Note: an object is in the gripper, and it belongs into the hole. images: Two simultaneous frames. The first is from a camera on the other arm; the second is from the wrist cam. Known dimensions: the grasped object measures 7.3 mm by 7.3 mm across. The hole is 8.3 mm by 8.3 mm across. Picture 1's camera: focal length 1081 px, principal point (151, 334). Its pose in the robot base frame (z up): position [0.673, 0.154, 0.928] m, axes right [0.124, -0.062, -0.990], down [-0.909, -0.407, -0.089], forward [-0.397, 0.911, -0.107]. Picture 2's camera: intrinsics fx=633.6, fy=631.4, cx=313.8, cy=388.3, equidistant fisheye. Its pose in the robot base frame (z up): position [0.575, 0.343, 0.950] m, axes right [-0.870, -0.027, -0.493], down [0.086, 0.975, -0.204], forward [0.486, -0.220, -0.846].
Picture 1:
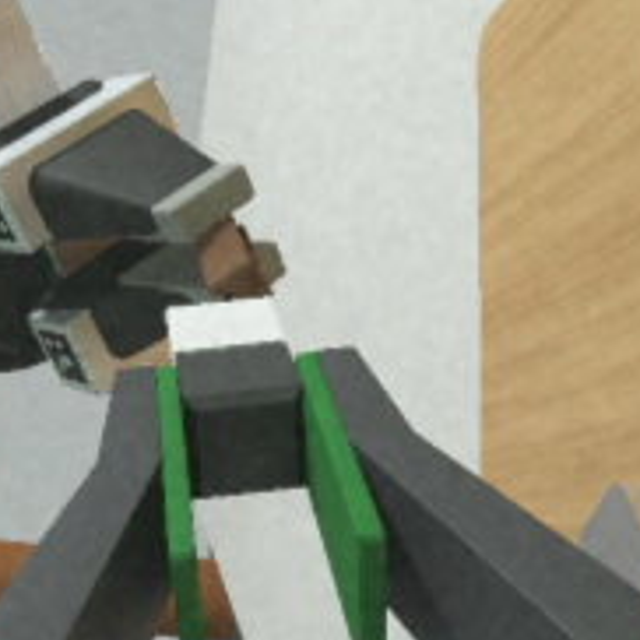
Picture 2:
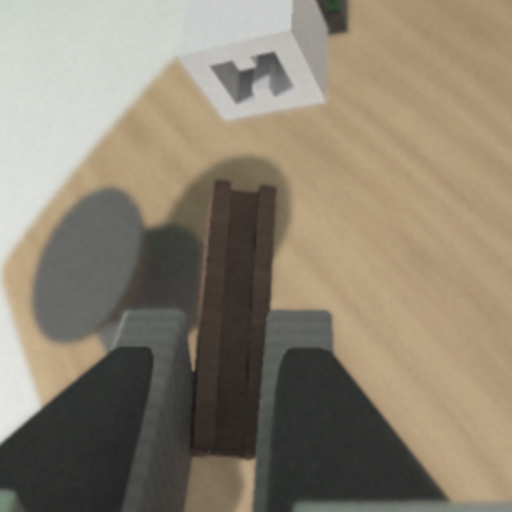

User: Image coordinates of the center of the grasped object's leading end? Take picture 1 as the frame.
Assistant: (241, 291)
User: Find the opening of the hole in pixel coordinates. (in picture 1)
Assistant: (221, 349)
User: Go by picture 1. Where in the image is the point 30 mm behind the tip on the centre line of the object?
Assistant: (219, 229)
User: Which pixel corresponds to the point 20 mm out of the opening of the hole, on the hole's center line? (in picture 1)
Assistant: (206, 296)
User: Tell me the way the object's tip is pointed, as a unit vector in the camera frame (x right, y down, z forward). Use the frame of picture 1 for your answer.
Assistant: [0.05, 0.41, -0.91]
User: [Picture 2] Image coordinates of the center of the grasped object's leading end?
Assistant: (241, 194)
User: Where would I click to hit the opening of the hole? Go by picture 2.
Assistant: (254, 79)
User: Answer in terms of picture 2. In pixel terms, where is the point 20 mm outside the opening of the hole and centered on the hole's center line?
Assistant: (242, 219)
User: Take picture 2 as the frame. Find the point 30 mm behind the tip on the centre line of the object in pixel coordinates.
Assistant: (225, 445)
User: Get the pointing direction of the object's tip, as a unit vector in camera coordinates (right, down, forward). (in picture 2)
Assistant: [0.02, -0.98, 0.21]
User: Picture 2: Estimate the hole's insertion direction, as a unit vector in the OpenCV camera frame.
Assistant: [0.02, -0.98, 0.21]
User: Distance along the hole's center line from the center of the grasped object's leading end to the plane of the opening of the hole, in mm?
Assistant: 14 mm
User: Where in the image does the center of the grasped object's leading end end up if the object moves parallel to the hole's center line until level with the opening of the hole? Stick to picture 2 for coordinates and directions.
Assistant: (248, 105)
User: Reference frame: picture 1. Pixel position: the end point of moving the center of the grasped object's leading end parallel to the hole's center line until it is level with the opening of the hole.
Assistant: (254, 328)
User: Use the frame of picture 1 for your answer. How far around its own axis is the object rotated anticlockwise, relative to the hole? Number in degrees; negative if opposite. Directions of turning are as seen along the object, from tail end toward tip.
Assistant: -32
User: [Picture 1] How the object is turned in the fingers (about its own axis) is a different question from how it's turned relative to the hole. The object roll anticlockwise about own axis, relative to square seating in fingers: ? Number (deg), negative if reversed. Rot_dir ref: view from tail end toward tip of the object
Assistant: -14
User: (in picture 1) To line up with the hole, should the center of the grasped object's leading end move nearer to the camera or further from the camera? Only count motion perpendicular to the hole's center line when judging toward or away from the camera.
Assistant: Further
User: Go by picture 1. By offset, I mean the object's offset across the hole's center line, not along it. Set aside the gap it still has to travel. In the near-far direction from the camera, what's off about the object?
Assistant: It's too near the camera.
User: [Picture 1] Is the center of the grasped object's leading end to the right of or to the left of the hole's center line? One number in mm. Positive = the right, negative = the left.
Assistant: 5
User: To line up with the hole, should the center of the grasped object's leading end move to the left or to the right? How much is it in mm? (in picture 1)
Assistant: Left, 5 mm
